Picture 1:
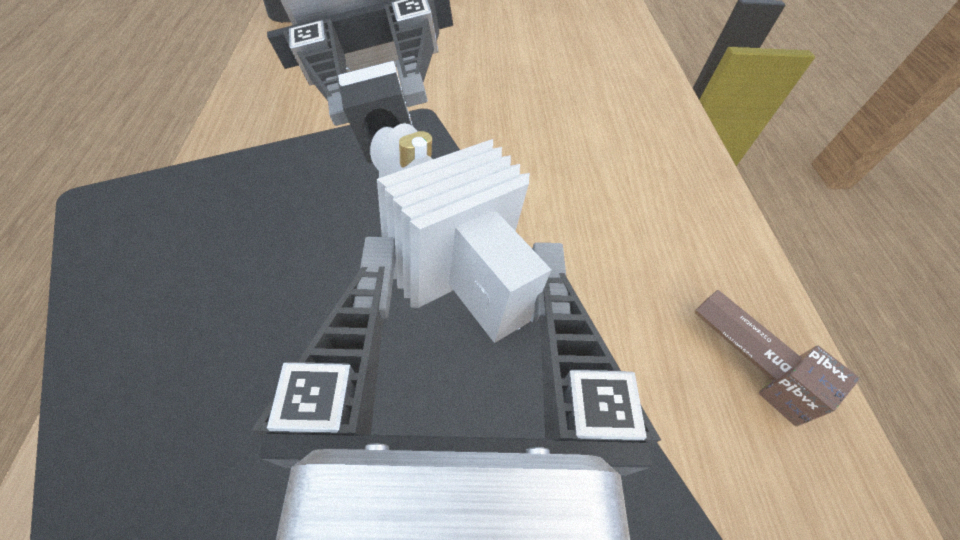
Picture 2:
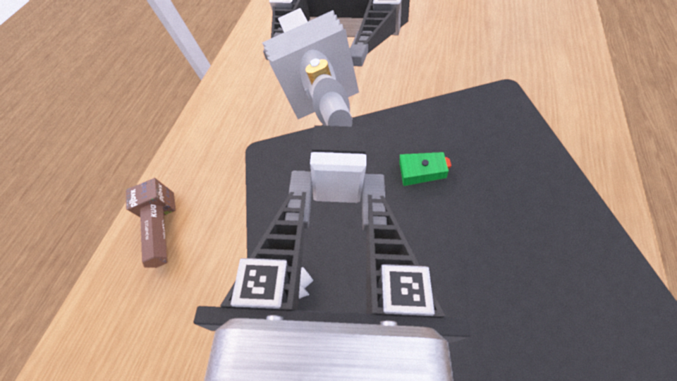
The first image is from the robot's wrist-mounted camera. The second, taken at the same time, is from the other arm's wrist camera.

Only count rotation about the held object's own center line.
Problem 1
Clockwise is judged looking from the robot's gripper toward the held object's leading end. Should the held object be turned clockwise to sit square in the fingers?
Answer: no

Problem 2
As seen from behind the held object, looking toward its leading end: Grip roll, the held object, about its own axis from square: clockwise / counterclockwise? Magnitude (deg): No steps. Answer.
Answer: clockwise, 5 degrees

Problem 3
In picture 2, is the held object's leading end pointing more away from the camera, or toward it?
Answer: toward

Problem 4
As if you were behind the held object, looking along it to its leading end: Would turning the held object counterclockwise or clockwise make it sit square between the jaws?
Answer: counterclockwise

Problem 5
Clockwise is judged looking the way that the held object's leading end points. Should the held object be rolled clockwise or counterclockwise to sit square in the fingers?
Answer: counterclockwise
